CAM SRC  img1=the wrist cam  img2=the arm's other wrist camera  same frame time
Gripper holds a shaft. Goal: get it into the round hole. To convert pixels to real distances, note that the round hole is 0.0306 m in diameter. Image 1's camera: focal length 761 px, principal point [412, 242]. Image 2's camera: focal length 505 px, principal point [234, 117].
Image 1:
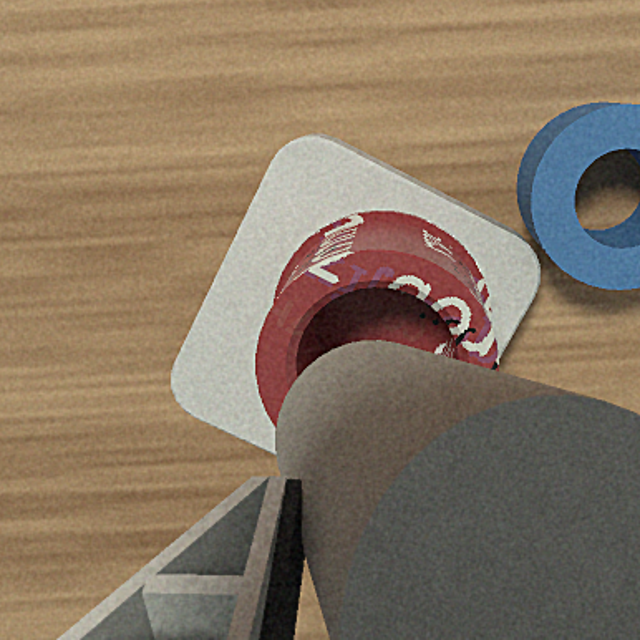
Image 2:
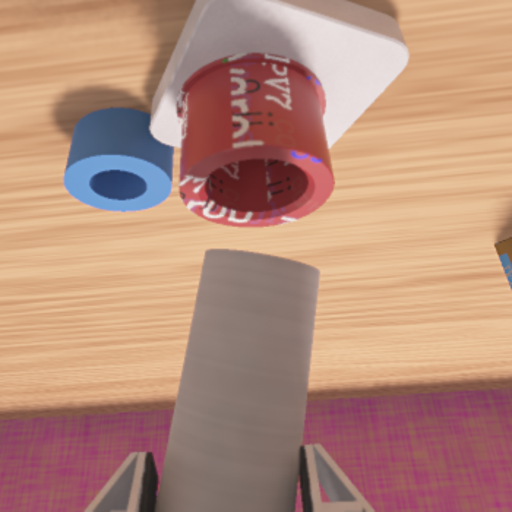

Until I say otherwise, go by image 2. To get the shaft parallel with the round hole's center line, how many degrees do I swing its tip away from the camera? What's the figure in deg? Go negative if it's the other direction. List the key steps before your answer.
If it were straight, the shaft would be seen about 67° from end-on
It's seen about 82° from end-on
Its rear end leans 82 - 67 = 15° away from the camera, so its tip points towards the camera
Answer: 15
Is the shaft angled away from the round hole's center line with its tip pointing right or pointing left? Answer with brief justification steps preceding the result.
Tip at [261, 262]
50 mm back along its center line: [227, 492]
If it were straight, that would be at [278, 505]
The difference has a component of 53.4 px left
At about 4.79 px/mm, that's 53.4 / 4.79 = 11.1 mm
Its rear end leans asin(11.1 / 50) = 13° that way, so its tip points right
Answer: right
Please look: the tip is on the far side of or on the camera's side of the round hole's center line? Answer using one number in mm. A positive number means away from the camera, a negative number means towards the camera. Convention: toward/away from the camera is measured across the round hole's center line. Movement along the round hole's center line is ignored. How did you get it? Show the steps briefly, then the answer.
Image 2: tip at [261, 262], round hole at [256, 191]
Image 1: tip at [372, 436], round hole at [377, 369]
Let g be the gap along the axis, d the offset away from image 2's camera, and s the offset to the right in image 2
s ≈ 0.1 mm
In image 2 it looks 18.1 mm out along the axis: 0.86 g + 0.51 d = 18.1
In image 1 it looks 10.4 mm out along the axis: 0.36 g - 0.93 d + 0.08 s = 10.4
Solving: g = 22.5 mm, d = -2.5 mm
Answer: -2.5
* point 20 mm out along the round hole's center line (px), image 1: [373, 414]
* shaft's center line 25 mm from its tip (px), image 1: [409, 472]
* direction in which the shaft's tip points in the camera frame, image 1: [-0.24, 0.07, 0.97]
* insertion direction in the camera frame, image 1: [-0.01, -0.20, 0.98]
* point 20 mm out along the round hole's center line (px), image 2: [261, 256]
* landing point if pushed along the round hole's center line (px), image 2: [256, 187]
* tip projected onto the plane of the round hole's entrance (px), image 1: [377, 381]
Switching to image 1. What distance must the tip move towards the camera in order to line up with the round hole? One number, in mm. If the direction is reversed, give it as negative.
2.5
